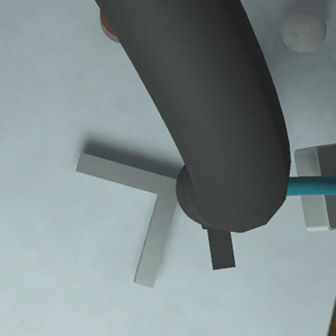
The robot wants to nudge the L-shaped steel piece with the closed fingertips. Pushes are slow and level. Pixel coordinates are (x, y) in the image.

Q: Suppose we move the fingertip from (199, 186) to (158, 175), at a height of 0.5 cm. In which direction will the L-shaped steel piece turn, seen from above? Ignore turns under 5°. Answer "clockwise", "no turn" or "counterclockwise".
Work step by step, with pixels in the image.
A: In the image, it goes mostly left.
The center of mass is at (141, 206).
The push's line passes above the center of mass.
Pushing left, above the center of mass, turns it counterclockwise.
Answer: counterclockwise
